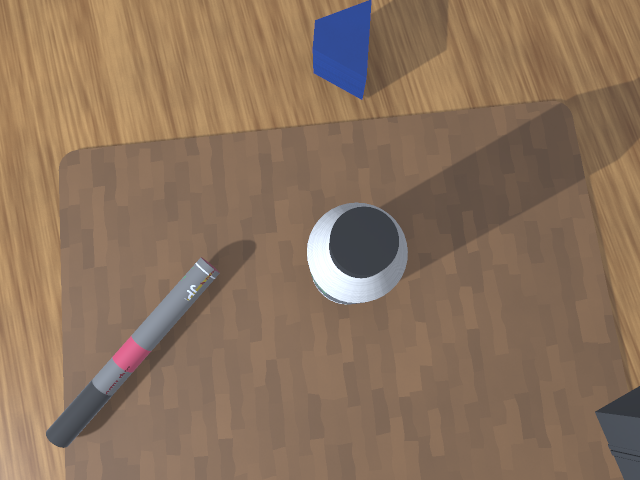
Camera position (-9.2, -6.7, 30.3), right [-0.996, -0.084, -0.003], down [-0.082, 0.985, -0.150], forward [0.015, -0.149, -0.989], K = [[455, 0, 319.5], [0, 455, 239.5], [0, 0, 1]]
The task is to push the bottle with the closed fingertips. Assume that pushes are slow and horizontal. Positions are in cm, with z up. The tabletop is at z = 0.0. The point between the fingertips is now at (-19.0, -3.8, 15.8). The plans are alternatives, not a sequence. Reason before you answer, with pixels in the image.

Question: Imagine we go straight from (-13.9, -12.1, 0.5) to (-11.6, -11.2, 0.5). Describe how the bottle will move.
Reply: Center of mass: (352, 259)
Path: (399, 233) to (363, 244)
The push is 0.5 cm up, and the edge of the base is 2.4 cm past the center of mass.
Tipping takes table friction over about 4.8, and most tables have less.
Answer: It slides along, and stays upright.

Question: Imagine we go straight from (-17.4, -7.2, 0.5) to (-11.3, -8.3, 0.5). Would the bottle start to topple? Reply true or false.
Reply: Center of mass: (352, 259)
Path: (447, 312) to (355, 288)
The push is 0.5 cm up, and the edge of the base is 2.4 cm past the center of mass.
Tipping takes table friction over about 4.8, and most tables have less.
Answer: false
